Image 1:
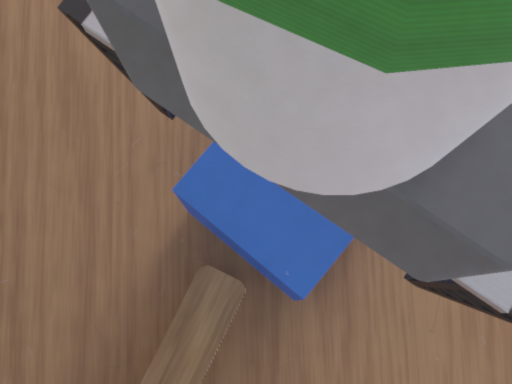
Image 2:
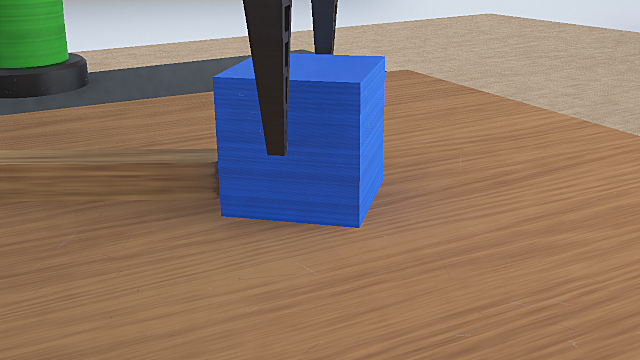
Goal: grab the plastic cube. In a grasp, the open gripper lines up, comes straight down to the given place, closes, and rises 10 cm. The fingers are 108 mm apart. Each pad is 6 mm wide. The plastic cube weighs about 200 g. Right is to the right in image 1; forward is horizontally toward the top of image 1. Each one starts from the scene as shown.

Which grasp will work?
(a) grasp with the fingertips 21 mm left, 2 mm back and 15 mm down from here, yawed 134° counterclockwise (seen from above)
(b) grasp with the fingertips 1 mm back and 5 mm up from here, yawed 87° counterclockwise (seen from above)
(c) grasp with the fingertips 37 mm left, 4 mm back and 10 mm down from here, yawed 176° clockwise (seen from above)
(b)
